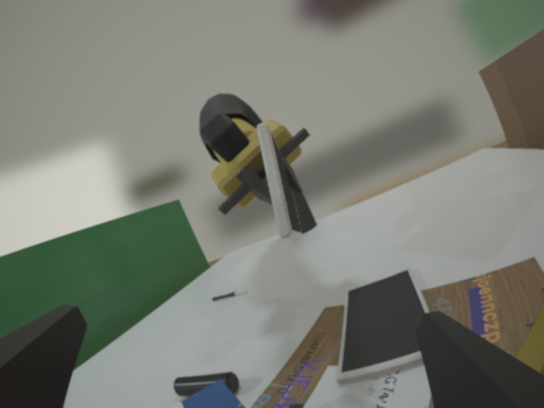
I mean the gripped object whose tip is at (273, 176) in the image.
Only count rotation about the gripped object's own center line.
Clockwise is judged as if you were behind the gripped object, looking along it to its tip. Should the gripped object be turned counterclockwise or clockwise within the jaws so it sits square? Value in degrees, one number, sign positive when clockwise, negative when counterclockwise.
30.7
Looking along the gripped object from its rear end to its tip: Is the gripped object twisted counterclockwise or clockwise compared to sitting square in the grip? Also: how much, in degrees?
counterclockwise, 30.7 degrees
